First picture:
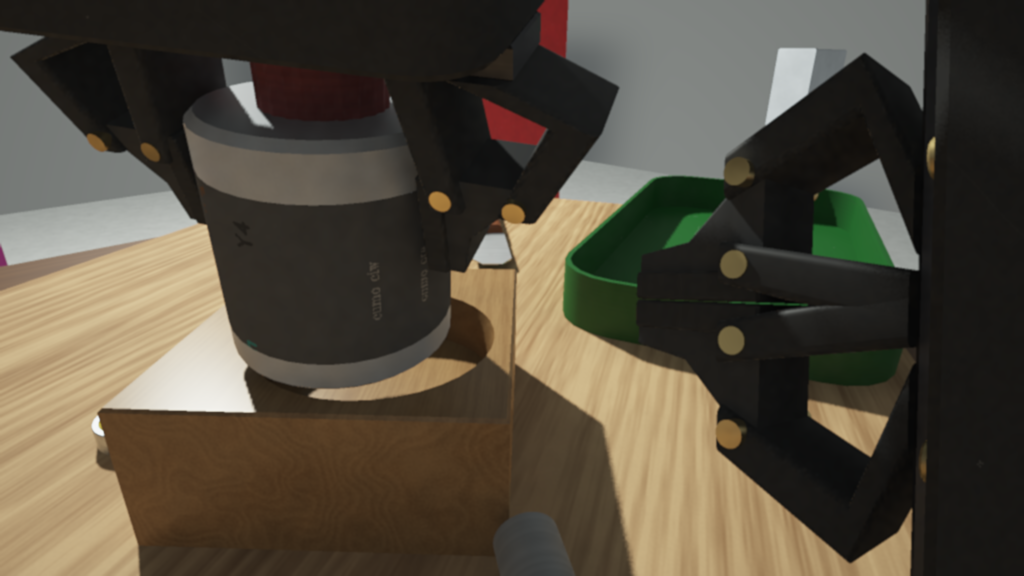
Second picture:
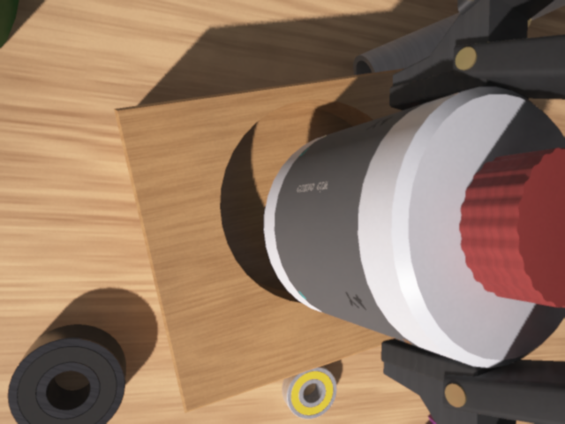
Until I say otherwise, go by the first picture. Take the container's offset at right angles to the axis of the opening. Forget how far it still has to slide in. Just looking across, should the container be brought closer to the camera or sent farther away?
farther away
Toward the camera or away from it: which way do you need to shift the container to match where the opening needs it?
Away
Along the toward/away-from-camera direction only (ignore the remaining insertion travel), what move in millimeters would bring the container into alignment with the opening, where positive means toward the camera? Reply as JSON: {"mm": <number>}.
{"mm": -1.7}
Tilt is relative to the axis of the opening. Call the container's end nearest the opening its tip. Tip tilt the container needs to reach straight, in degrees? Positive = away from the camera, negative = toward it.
-9°
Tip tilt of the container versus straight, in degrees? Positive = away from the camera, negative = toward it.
+9°
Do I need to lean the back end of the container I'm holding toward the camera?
No.
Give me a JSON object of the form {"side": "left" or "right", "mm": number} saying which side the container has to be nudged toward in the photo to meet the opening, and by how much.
{"side": "right", "mm": 8.3}
